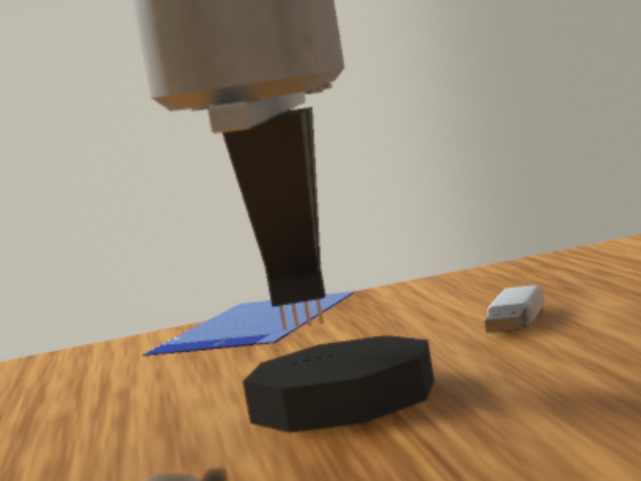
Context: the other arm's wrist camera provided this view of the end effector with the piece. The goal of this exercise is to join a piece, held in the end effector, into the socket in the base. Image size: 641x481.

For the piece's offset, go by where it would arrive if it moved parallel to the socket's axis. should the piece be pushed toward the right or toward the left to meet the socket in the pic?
toward the right
